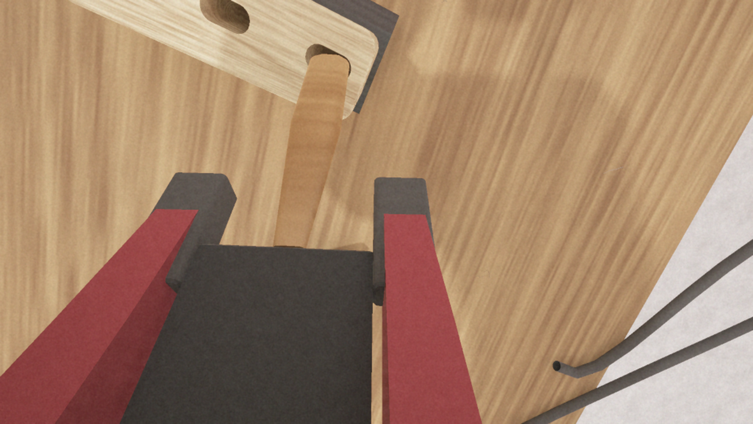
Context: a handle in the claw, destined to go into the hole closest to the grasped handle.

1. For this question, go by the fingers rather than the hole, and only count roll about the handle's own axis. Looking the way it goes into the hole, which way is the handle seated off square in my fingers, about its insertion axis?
Clockwise
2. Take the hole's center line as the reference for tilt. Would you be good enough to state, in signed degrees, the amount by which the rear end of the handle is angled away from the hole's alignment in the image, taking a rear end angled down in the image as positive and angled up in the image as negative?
+21°
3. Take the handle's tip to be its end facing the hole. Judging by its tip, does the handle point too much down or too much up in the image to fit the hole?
up
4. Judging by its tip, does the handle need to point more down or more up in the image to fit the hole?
down
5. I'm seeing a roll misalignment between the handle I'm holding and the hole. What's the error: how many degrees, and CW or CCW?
20° CCW
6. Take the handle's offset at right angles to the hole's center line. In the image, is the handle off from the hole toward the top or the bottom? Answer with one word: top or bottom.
top
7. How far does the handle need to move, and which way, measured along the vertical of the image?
1 mm toward the bottom
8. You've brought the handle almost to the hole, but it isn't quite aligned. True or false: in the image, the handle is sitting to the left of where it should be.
False
